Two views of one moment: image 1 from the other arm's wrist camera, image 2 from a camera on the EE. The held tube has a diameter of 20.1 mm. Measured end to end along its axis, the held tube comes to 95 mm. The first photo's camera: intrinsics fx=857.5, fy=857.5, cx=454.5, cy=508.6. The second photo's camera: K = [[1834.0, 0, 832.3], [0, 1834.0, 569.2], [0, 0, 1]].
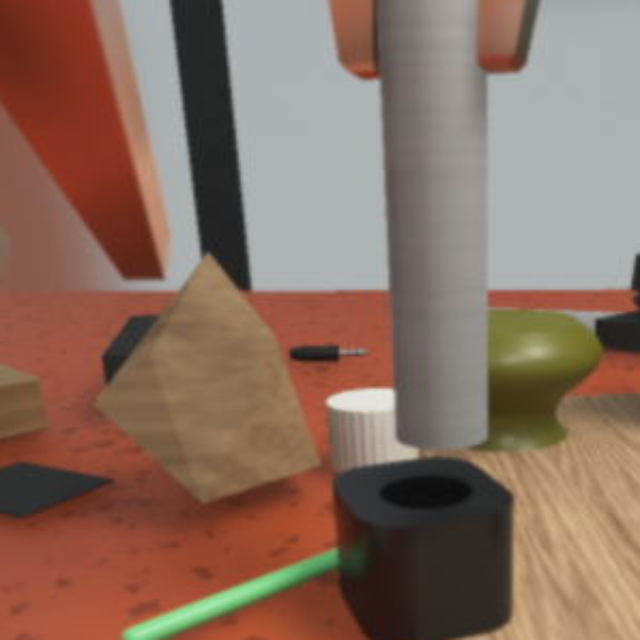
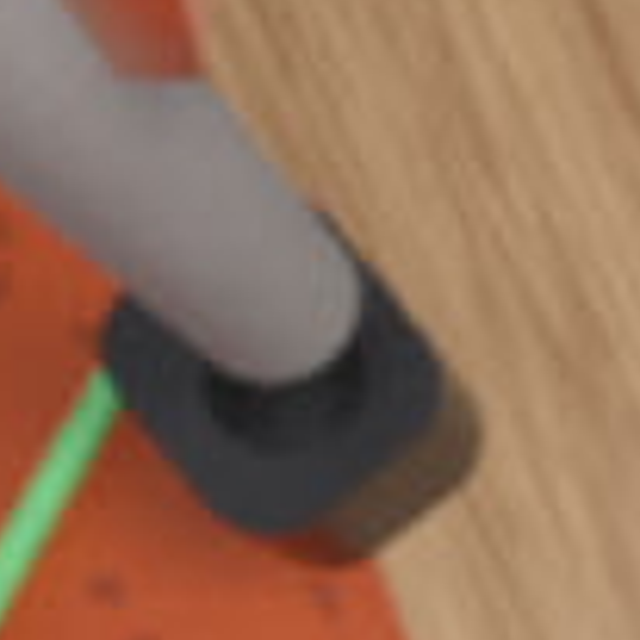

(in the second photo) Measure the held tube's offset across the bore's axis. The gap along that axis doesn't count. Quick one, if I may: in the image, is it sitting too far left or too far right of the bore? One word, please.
right
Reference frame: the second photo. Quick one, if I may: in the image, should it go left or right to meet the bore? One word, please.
left
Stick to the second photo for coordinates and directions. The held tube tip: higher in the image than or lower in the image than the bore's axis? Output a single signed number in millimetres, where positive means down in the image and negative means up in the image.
-6.5
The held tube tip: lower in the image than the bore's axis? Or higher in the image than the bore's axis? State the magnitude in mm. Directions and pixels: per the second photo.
Higher, 6.5 mm
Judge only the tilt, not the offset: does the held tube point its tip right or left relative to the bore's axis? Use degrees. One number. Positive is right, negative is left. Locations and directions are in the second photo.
0
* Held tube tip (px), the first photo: x=441, y=435
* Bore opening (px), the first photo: x=426, y=491
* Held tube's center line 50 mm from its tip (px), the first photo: x=436, y=192
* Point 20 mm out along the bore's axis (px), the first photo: x=423, y=402
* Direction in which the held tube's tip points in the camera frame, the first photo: [0.02, 0.93, 0.38]
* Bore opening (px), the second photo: x=284, y=376
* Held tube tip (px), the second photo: x=273, y=299
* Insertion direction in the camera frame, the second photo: [0.00, 0.16, 0.99]
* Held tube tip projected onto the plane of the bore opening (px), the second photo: x=299, y=325
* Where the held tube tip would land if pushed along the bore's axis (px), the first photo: x=442, y=482
